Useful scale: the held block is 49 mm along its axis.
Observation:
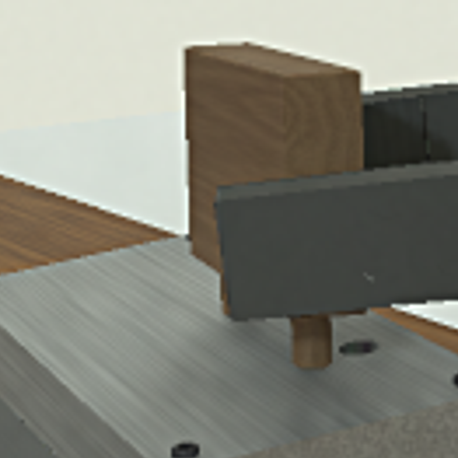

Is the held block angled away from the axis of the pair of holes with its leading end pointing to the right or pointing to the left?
Left
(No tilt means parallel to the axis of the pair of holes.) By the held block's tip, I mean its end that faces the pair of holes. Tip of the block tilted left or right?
Left
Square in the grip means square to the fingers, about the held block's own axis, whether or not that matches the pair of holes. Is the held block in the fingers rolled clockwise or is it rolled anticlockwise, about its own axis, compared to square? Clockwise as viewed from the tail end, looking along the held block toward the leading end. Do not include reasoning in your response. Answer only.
Anticlockwise
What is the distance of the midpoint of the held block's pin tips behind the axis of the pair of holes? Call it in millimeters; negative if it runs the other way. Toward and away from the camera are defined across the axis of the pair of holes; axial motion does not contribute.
-9.5
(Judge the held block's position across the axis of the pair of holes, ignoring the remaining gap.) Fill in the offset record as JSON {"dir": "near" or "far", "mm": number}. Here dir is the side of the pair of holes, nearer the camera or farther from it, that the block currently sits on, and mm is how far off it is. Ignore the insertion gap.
{"dir": "near", "mm": 9.5}
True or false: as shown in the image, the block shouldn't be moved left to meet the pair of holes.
True
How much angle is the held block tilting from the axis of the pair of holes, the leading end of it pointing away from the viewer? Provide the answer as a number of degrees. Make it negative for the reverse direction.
-3.1
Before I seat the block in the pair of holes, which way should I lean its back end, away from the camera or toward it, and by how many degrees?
Toward the camera, by 3.1 degrees.
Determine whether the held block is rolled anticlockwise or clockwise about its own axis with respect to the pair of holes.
Clockwise
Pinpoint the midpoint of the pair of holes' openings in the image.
[312, 321]
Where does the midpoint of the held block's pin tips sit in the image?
[273, 338]
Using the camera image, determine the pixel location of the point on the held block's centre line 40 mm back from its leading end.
[266, 109]
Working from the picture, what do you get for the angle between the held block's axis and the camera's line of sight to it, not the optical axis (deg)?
75.4°
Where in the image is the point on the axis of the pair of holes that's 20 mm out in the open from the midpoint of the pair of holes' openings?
[298, 213]
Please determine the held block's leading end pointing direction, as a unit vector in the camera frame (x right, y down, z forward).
[0.04, 0.99, 0.10]
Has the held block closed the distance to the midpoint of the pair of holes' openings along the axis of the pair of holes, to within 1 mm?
Yes
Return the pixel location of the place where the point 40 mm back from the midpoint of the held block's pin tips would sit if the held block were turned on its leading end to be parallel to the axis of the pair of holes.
[243, 112]
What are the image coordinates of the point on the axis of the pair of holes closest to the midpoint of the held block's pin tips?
[311, 317]
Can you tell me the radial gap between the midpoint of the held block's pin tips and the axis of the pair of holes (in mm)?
11.8 mm
